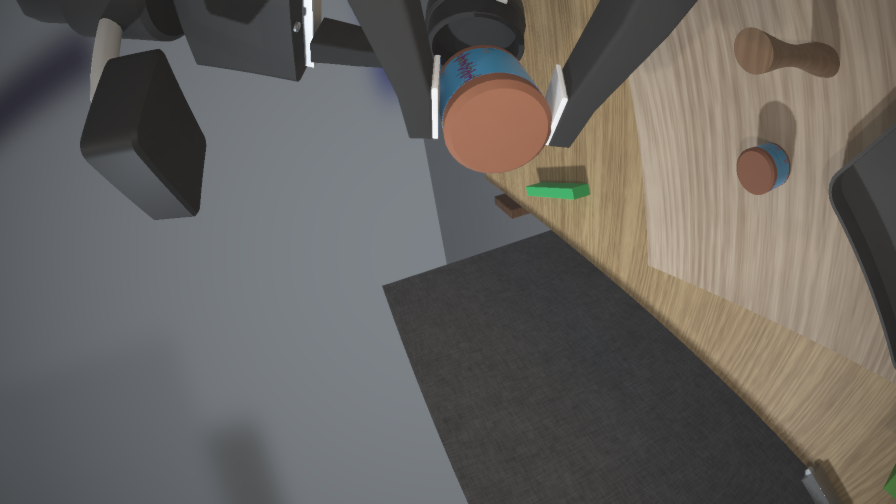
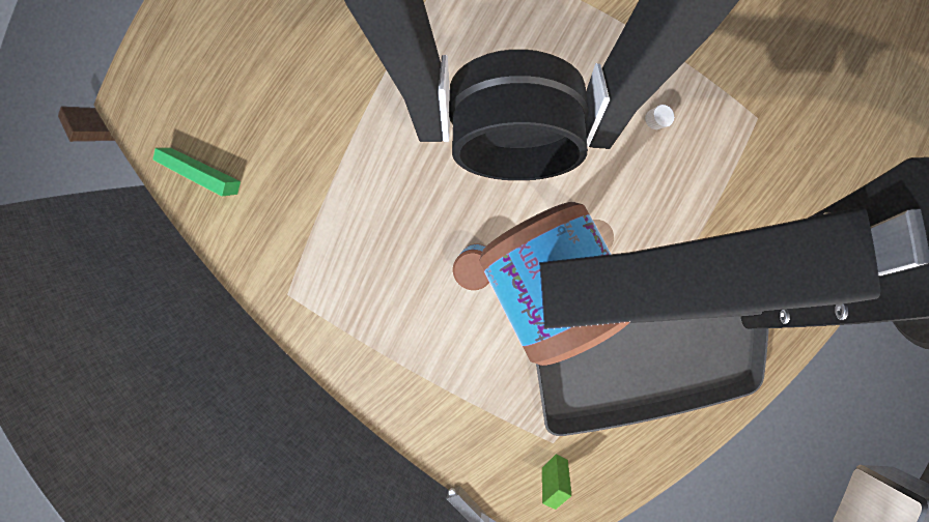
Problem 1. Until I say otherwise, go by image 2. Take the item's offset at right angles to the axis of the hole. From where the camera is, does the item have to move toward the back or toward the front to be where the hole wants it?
front
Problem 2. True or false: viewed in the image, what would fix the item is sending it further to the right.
False
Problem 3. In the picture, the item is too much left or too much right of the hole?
Too much right
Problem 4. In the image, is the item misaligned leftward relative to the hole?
No
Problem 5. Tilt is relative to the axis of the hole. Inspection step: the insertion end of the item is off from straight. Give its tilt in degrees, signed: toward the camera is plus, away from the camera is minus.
5°
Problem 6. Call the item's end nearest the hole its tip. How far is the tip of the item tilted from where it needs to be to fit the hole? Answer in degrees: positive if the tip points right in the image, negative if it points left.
-27°
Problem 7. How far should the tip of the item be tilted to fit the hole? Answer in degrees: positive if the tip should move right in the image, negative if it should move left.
+27°
